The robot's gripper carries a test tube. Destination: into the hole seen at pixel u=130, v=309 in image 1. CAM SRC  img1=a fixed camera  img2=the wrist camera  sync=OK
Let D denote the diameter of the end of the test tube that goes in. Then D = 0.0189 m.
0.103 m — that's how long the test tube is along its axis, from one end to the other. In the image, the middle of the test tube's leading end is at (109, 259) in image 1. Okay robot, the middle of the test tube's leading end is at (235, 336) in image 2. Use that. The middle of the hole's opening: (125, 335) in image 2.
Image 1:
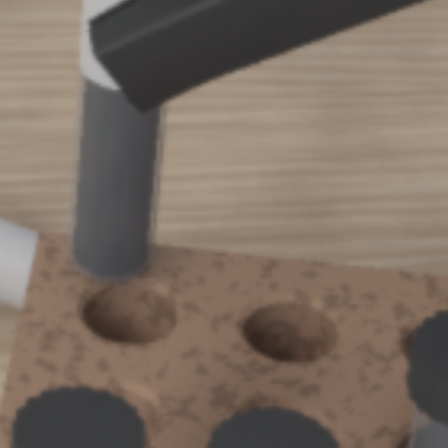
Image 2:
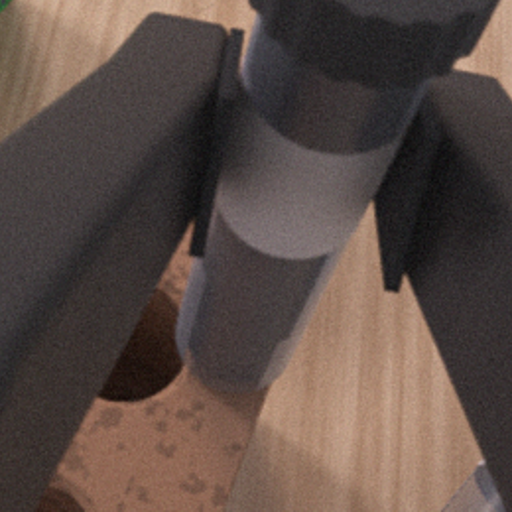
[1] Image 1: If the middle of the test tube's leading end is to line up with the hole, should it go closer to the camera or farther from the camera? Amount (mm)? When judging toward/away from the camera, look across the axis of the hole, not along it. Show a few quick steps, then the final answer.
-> Image 1: tip at (109, 259), hole at (130, 309)
Image 2: tip at (235, 336), hole at (125, 335)
Let g be the gap along the axis, d the offset away from image 1's camera, and s the offset to the right in image 1
s ≈ -5.2 mm
In image 1 it looks 10.6 mm out along the axis: 0.77 g + 0.64 d = 10.6
In image 2 it looks 16.9 mm across the axis (right is positive): 0.98 d - 0.19 s = 16.9
Solving: g = 0.3 mm, d = 16.2 mm
Final answer: 16.2 mm closer
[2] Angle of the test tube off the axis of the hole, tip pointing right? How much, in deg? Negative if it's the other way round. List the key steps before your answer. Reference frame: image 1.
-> Tip at (109, 259)
30 mm back along its center line: (118, 146)
If it were straight, that would be at (115, 146)
The difference has a component of 3.3 px right
At about 4.78 px/mm, that's 3.3 / 4.78 = 0.7 mm
Its top leans asin(0.7 / 30) = 1° that way, so its tip points left
Final answer: -1
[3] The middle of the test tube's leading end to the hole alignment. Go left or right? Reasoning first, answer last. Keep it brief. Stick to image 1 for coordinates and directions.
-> Tip at (109, 259), hole at (130, 309)
Gap along the axis ≈ 0.4 mm
Pushed straight in, it lands at (109, 260)
Its miss has a component of 24.4 px left
Scale that way ≈ 4.67 px/mm
Offset = 24.4 / 4.67 = 5.2 mm
Final answer: Right
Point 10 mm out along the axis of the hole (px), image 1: (133, 272)
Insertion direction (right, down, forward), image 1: [-0.06, 0.72, 0.69]
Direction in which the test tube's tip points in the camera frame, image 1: [-0.09, 0.73, 0.68]
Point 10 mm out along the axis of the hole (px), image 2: (129, 310)
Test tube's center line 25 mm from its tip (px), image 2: (259, 271)
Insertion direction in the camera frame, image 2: [-0.18, 0.57, 0.80]
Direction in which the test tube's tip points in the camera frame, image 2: [-0.19, 0.55, 0.82]
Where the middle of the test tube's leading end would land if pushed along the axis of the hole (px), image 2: (235, 336)
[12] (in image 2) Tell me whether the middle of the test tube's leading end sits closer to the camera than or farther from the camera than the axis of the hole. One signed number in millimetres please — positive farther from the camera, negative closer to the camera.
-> 4.0
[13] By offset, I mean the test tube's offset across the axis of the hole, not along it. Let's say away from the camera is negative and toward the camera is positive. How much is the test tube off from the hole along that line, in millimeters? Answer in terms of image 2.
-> -4.0 mm
